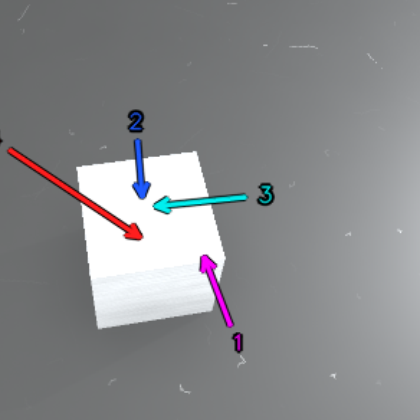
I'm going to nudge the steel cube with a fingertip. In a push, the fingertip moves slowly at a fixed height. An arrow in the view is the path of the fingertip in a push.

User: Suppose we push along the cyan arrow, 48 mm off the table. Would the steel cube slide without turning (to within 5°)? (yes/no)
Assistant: no
